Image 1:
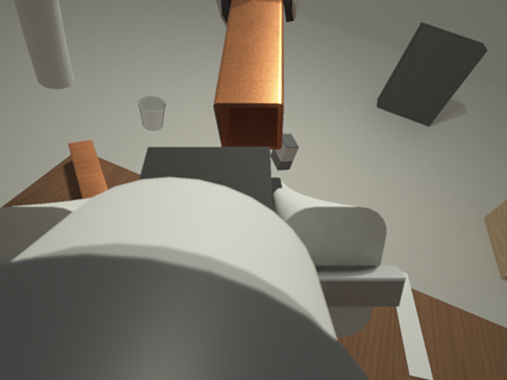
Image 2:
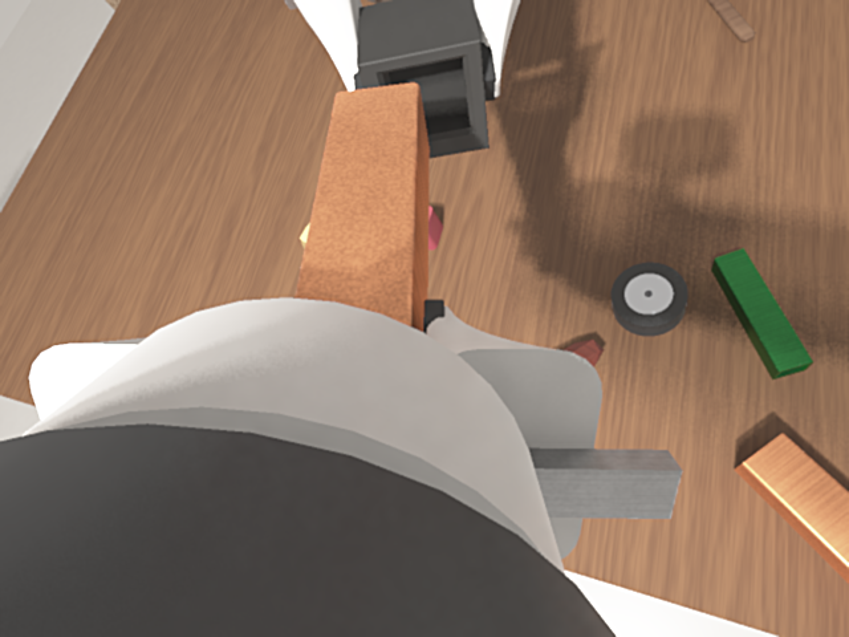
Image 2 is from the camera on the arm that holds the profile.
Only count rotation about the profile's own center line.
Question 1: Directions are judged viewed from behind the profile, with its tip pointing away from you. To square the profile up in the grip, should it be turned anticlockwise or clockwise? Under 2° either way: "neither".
clockwise

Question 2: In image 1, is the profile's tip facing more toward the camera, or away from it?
toward

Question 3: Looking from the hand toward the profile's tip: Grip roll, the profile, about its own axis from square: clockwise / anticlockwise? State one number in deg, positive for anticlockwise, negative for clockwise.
8

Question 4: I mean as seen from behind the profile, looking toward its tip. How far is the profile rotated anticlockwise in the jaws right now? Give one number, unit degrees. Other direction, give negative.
8
